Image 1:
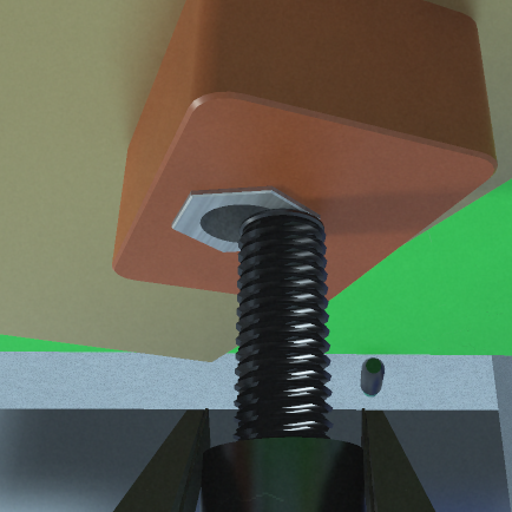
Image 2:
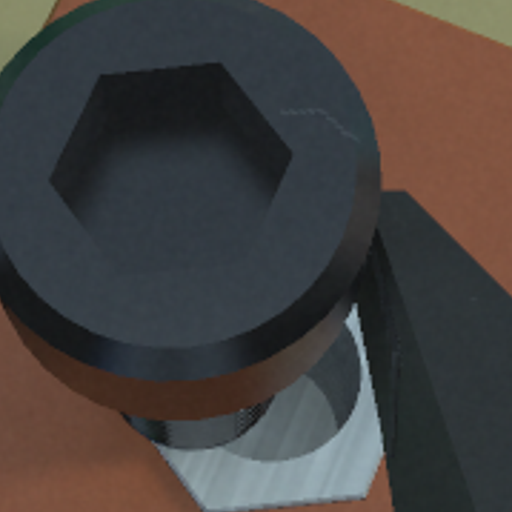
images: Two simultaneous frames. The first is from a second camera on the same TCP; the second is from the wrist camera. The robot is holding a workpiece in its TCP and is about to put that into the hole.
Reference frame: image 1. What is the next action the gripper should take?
Move the workpiece 8.4 mm left. Then push it straight in.
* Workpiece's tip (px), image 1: [282, 227]
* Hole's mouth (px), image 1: [245, 225]
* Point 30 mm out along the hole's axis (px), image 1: [239, 355]
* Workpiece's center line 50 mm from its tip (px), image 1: [283, 457]
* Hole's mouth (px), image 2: [269, 370]
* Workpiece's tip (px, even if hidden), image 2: [192, 364]
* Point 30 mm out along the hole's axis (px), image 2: [281, 292]
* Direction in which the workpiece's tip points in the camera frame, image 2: [0.04, 0.29, 0.96]
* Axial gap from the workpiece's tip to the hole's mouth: 0.5 mm
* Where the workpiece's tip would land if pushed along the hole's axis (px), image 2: [192, 365]
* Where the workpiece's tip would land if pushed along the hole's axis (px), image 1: [282, 225]
